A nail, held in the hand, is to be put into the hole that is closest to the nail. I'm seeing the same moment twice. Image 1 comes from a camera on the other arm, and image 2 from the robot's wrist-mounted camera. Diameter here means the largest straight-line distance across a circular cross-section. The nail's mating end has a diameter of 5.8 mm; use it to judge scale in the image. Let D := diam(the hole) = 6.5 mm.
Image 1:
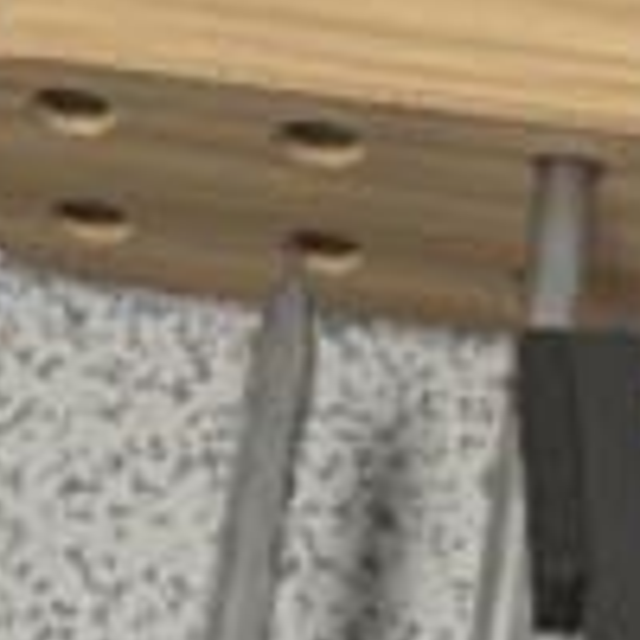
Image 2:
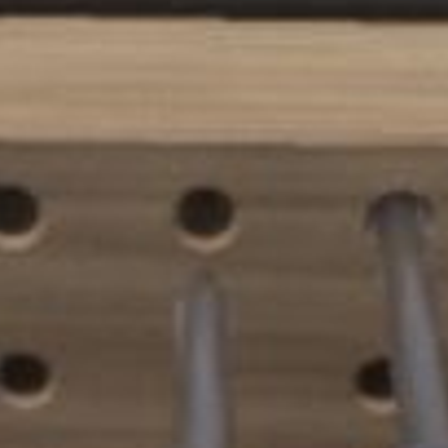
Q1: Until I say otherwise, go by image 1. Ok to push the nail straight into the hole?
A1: Yes. It's lined up and straight, so guide it straight in.
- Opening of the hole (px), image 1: (319, 143)
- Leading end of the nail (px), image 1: (300, 252)
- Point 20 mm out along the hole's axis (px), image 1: (284, 347)
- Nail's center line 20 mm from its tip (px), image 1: (264, 463)
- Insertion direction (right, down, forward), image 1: [0.15, -0.92, 0.37]
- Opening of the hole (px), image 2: (205, 218)
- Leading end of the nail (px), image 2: (204, 269)
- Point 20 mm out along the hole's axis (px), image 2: (204, 315)
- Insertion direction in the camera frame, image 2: [-0.01, -0.70, 0.72]
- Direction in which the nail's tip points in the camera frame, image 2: [-0.01, -0.70, 0.72]
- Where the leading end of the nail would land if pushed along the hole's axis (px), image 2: (204, 217)
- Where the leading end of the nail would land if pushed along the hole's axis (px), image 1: (318, 142)
